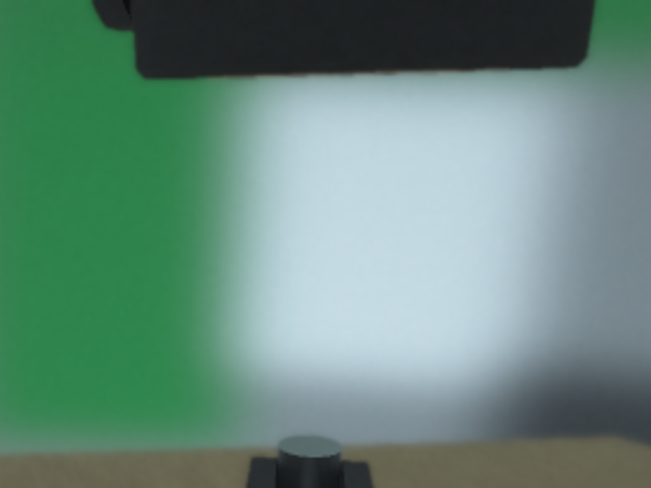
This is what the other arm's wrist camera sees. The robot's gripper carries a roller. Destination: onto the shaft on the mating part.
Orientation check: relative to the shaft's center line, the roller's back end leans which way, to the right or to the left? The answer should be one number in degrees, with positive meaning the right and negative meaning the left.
-3
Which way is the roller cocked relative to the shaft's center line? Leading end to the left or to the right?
Right
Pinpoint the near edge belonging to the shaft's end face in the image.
[309, 456]
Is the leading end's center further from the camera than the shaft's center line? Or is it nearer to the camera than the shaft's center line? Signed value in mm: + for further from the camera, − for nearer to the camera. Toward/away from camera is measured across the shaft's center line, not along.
0.6
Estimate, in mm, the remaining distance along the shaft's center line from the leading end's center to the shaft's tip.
40.5 mm
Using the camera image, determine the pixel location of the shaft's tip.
[310, 445]
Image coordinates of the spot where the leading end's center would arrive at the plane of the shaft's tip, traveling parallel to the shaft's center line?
[325, 444]
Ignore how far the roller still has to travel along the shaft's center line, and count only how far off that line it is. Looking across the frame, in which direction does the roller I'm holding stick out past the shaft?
To the right.
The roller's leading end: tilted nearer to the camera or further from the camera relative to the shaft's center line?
Further
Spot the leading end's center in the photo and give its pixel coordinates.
[354, 74]
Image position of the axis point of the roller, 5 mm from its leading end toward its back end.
[356, 17]
